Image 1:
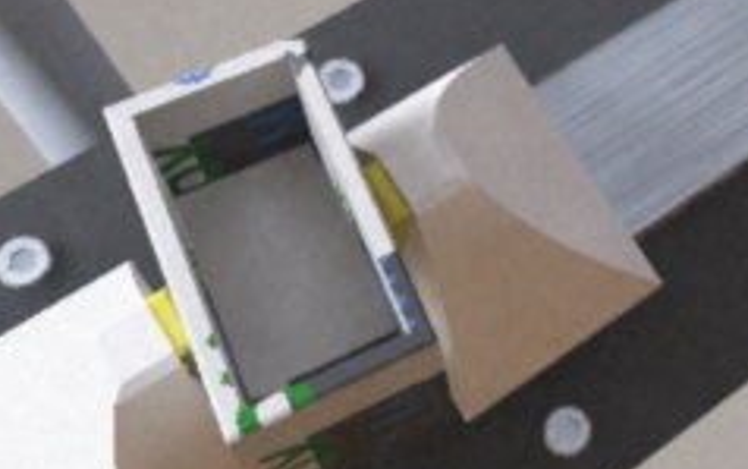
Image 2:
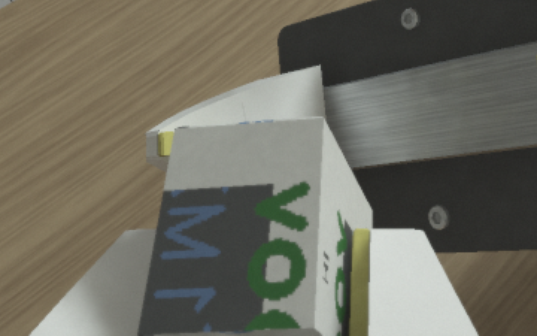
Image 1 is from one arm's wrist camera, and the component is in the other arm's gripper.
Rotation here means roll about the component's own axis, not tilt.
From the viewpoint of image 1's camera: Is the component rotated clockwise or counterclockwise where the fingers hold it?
Clockwise
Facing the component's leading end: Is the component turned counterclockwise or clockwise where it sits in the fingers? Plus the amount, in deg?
9 degrees clockwise
